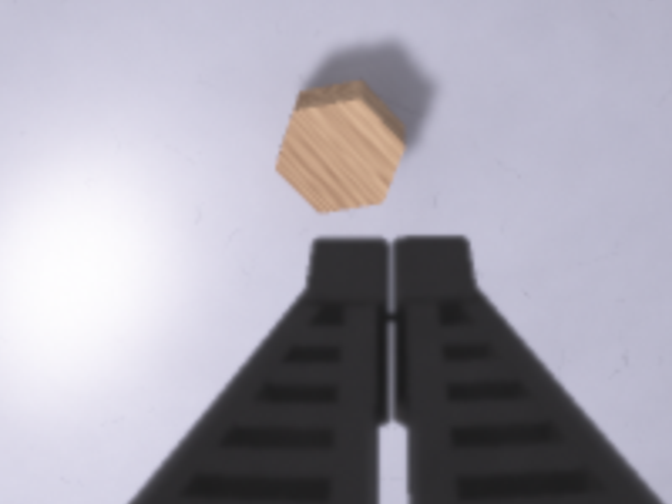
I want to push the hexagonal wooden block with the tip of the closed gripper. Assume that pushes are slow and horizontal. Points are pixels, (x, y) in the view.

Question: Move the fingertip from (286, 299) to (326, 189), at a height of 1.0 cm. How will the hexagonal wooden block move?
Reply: It slides along with almost no turn.
